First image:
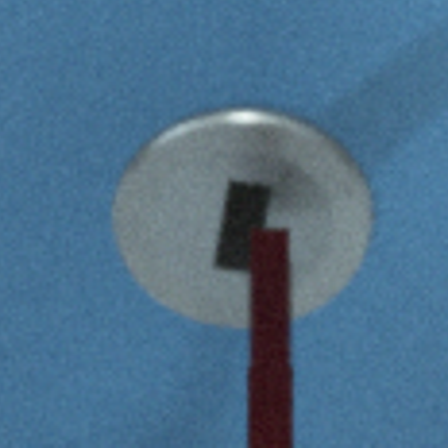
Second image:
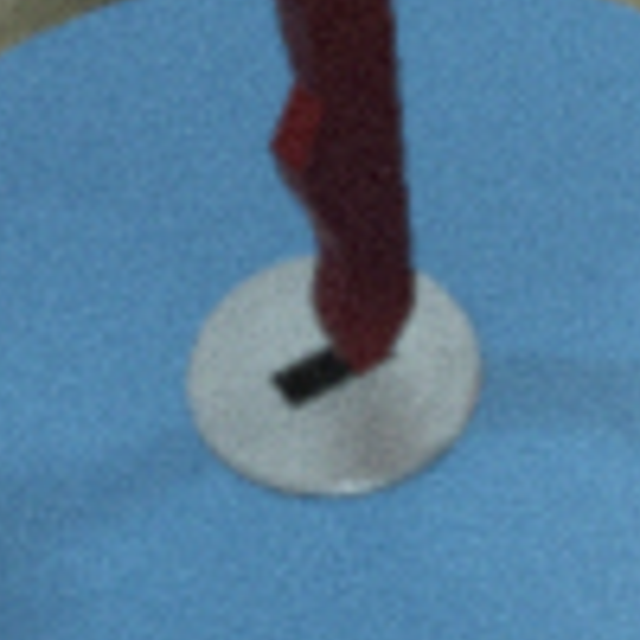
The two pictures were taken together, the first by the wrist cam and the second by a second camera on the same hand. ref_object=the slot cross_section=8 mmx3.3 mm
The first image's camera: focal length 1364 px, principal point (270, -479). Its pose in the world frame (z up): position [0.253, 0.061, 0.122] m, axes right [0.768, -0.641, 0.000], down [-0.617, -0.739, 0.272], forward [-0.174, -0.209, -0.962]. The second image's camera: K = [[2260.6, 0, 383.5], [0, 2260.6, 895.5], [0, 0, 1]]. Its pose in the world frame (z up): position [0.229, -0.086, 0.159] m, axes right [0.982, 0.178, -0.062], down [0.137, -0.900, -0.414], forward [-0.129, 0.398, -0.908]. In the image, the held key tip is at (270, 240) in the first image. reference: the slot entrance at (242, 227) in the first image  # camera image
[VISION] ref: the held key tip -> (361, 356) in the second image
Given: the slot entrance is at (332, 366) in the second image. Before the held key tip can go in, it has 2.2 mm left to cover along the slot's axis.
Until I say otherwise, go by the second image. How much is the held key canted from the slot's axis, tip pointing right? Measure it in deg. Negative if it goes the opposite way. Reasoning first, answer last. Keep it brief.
Tip at (361, 356)
20 mm back along its center line: (335, 130)
If it were straight, that would be at (335, 130)
The difference has a component of 0.0 px right
At about 17.85 px/mm, that's 0.0 / 17.85 = 0.0 mm
Its tail end leans asin(0.0 / 20) = 0° that way
Answer: 0

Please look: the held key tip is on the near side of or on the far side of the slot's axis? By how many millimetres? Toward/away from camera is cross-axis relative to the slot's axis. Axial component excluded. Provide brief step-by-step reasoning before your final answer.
The second image: tip at (361, 356), slot at (332, 366)
The first image: tip at (270, 240), slot at (242, 227)
Let g be the gap along the axis, d the offset away from the second image's camera, and s the offset to the right in the second image
s ≈ 1.9 mm
In the second image it looks 0.4 mm out along the axis: 0.62 g + 0.79 d - 0.01 s = 0.4
In the first image it looks 0.8 mm out along the axis: 0.68 g - 0.39 d - 0.62 s = 0.8
Solving: g = 2.2 mm, d = -1.2 mm
Answer: 1.2 mm to the near side
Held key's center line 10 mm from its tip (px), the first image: (270, 360)
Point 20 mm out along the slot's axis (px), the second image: (304, 147)
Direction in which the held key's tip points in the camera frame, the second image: [0.06, 0.41, 0.91]
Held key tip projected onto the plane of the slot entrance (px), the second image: (363, 377)
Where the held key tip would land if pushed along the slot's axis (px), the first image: (270, 216)

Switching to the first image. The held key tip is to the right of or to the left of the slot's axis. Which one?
Right

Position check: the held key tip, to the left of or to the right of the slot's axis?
Right
